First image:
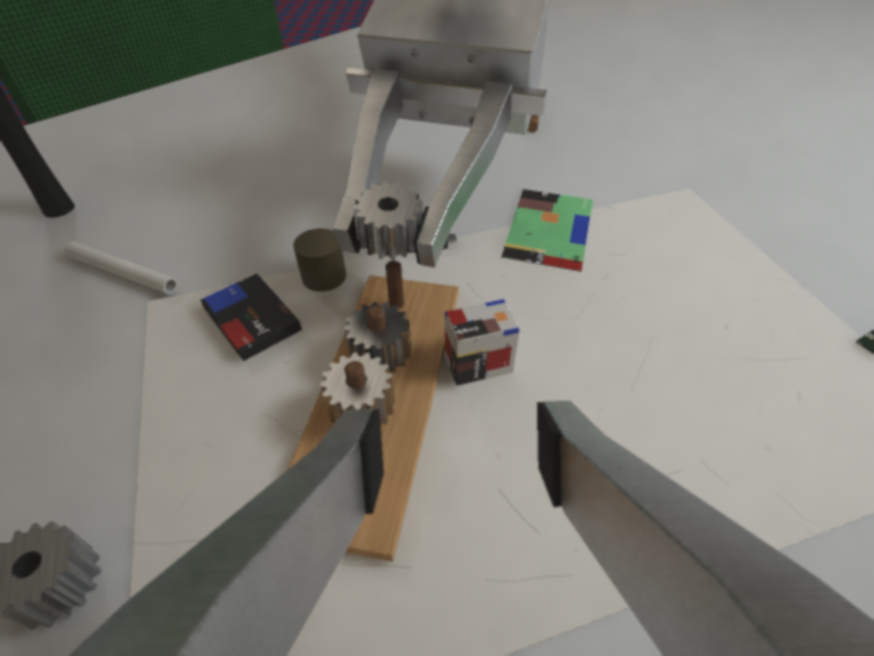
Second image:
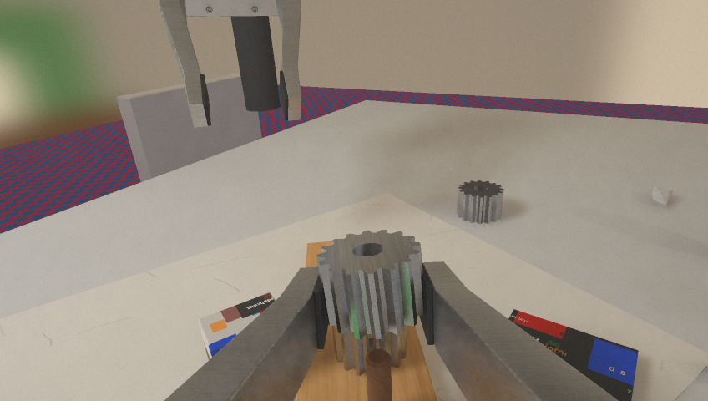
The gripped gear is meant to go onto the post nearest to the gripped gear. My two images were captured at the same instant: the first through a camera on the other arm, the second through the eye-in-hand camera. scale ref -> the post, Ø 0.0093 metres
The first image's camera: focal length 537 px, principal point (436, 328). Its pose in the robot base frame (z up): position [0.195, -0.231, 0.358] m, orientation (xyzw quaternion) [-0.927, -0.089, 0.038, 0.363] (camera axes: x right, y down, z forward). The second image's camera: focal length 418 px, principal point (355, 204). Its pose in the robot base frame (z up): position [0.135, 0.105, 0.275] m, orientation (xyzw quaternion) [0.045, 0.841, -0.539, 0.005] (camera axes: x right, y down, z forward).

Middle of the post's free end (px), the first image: (393, 264)
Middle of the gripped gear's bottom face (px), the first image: (390, 236)
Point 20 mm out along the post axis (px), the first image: (390, 235)
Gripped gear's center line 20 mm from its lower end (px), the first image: (388, 207)
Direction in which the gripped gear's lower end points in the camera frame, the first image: [-0.03, 0.58, 0.82]
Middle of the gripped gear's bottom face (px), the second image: (375, 308)
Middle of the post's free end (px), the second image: (377, 355)
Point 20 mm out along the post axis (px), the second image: (375, 311)
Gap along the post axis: 20 mm
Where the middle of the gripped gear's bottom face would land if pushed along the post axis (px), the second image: (377, 353)
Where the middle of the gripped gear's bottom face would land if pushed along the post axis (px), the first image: (392, 265)
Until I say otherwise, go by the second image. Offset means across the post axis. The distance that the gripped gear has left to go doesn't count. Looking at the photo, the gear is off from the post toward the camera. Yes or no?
No
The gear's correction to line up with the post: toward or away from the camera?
Toward
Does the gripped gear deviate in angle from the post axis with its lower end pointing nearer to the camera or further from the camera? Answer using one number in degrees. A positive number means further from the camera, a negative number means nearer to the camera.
-7
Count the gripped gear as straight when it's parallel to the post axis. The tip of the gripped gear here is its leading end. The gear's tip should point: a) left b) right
a
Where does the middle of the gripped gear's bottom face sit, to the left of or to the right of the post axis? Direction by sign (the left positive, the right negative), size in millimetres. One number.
0
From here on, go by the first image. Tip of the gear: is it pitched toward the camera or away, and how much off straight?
Away, 8°
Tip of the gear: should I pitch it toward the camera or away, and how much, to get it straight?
Toward, 8°
